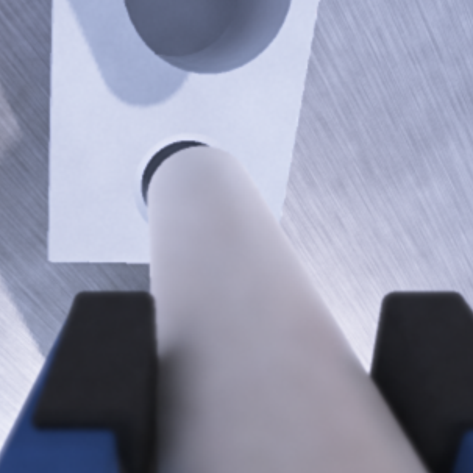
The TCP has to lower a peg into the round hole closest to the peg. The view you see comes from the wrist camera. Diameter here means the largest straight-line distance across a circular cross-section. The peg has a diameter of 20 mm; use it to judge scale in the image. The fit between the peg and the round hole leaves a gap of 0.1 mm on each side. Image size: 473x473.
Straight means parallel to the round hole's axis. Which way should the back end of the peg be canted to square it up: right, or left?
It should be canted right.

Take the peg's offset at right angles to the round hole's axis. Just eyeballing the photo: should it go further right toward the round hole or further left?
It should go further right.

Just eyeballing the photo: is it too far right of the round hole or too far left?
It's too far left.

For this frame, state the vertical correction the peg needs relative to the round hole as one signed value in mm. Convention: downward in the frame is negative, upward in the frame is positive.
-4.2 mm

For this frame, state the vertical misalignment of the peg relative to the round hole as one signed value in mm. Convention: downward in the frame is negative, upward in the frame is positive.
+4.2 mm
